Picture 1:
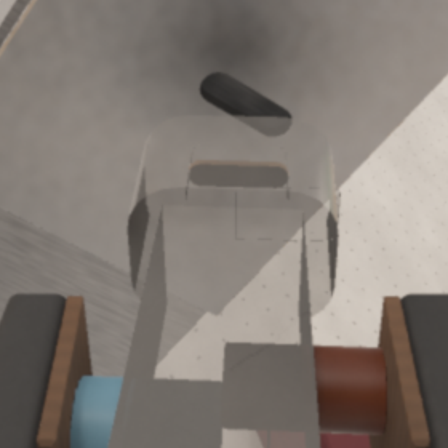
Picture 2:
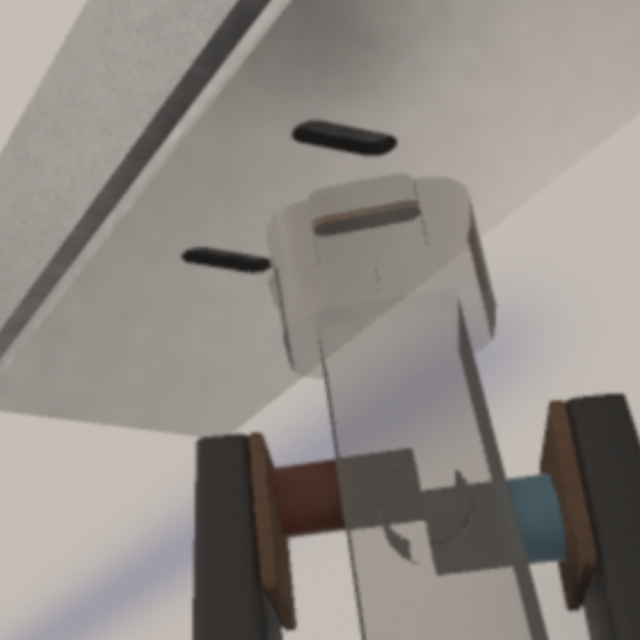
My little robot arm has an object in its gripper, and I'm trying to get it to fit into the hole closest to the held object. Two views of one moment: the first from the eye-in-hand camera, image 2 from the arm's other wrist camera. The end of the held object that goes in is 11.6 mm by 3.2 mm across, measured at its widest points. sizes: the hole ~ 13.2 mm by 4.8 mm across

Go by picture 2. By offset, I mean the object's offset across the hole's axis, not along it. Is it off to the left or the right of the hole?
right
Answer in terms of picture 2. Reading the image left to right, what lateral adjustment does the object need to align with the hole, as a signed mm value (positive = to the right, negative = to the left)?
-0.9 mm
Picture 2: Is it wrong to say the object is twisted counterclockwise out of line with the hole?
No
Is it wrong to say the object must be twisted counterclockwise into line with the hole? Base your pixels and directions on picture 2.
Yes
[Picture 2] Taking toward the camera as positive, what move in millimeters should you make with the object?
-1.8 mm
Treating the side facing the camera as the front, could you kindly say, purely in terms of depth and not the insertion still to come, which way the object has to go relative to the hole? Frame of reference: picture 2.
Toward the back
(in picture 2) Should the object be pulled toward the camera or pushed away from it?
pushed
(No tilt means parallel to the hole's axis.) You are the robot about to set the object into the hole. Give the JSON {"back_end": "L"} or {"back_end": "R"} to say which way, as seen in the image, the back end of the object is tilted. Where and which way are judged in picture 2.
{"back_end": "R"}
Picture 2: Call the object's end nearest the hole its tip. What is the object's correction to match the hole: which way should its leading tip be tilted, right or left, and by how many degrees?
Right, 3 degrees
